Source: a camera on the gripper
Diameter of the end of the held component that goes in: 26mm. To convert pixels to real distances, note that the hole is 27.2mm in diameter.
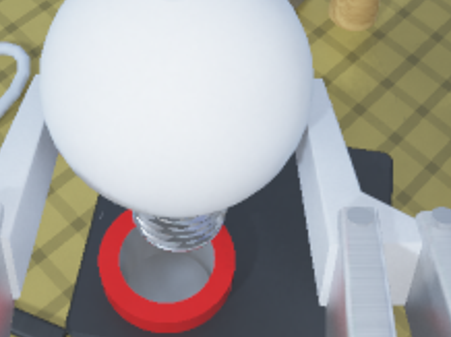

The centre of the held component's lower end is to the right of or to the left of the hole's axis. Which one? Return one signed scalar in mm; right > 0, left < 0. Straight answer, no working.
+4
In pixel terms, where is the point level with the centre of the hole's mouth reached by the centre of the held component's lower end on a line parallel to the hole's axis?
(179, 232)
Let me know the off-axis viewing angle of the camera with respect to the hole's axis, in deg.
24
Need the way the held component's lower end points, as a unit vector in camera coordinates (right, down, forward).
[0.03, 0.55, 0.84]
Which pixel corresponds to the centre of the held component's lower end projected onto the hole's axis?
(165, 238)
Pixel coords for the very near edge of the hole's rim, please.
(168, 302)
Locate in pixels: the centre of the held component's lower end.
(179, 211)
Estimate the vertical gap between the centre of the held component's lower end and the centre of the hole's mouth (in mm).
13
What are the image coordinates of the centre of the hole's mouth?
(166, 258)
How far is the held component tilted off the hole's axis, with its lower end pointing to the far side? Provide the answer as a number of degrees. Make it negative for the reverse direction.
0
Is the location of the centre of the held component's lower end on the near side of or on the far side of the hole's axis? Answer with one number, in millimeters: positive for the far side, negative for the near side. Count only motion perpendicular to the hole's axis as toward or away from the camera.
+8
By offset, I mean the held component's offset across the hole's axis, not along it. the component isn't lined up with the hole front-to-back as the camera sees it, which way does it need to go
forward, toward the camera
